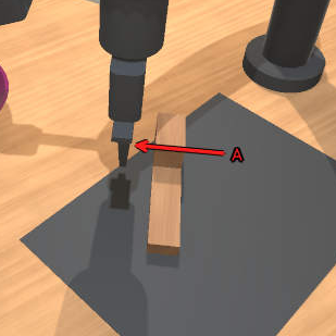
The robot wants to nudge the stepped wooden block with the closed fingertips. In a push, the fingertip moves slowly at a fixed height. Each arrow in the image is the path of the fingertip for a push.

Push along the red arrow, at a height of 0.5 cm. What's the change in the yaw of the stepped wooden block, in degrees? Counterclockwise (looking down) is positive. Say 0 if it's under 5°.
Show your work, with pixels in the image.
The push goes from (222, 153) to (137, 145).
In the image, it goes mostly left.
The center of mass is at (167, 169). Projected to the push's height, it's at (166, 176).
The push's line passes above the center of mass.
Pushing left, above the center of mass, turns it counterclockwise.
Answer: 36
